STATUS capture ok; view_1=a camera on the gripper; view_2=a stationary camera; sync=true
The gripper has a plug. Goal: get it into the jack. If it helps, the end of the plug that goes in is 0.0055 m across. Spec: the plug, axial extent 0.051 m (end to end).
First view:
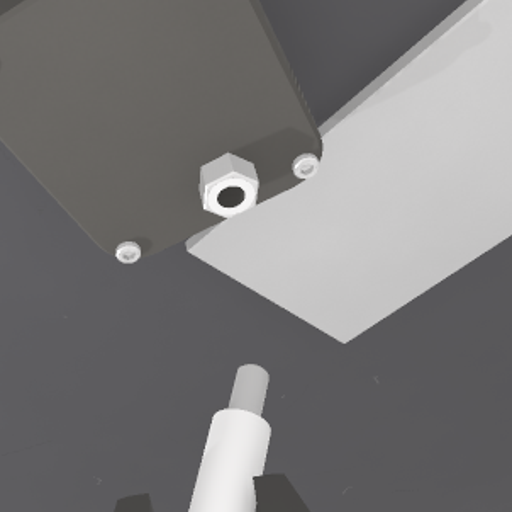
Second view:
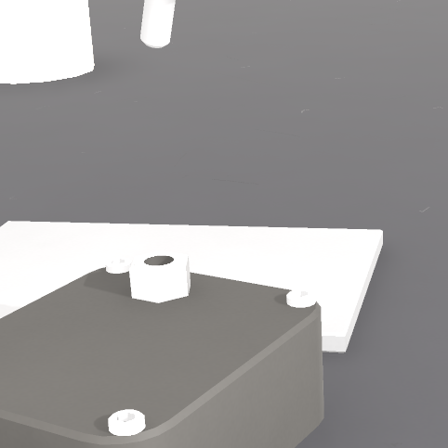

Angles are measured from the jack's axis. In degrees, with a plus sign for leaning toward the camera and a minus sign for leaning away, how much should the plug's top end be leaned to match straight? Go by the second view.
-19°
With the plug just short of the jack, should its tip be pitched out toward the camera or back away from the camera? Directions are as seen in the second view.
Out toward the camera
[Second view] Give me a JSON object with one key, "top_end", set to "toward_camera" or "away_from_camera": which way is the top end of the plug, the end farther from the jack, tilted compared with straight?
{"top_end": "toward_camera"}
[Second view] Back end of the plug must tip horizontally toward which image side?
Left
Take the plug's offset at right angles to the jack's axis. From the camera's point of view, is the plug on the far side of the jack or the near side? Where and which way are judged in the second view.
The near side
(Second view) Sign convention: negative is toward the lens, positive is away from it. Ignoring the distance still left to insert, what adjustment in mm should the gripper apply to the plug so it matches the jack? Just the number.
2.7
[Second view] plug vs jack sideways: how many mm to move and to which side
2.7 mm, left
